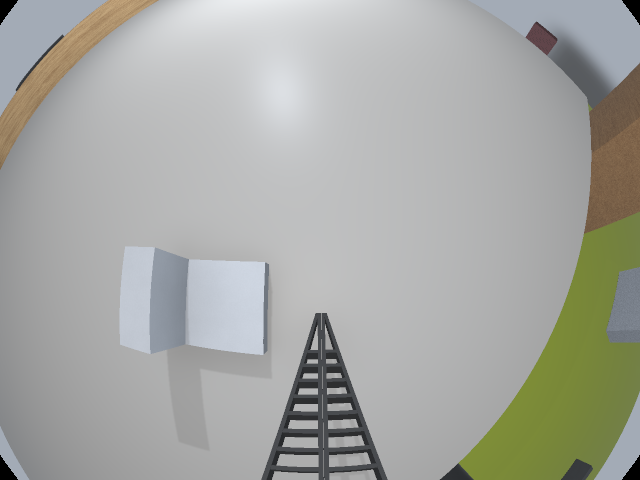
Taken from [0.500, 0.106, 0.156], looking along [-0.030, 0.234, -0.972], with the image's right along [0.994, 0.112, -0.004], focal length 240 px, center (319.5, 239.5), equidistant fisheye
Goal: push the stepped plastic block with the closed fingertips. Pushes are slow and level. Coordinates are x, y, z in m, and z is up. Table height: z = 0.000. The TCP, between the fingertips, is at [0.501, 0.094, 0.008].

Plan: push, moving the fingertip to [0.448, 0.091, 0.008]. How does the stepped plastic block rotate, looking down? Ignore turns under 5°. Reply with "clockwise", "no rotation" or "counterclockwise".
no rotation
